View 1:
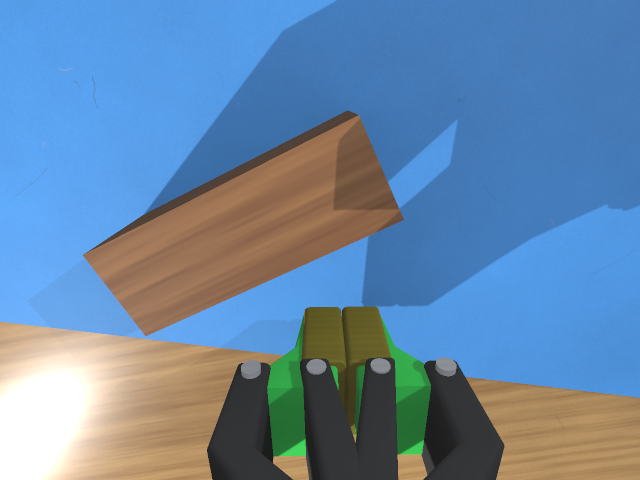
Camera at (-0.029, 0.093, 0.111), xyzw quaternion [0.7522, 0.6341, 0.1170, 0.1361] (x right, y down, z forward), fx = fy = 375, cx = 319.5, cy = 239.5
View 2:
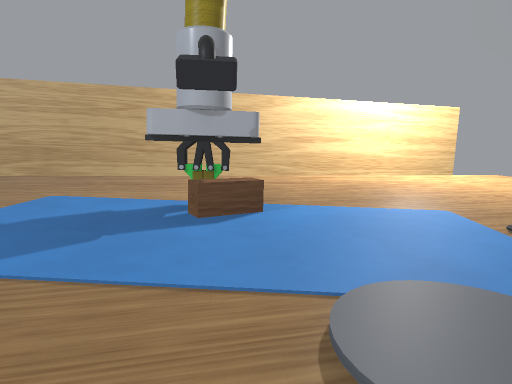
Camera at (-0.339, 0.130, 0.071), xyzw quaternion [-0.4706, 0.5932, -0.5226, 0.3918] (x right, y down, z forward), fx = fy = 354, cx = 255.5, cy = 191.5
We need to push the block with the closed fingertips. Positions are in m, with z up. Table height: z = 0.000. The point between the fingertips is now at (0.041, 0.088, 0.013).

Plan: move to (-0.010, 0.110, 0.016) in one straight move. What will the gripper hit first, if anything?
The block
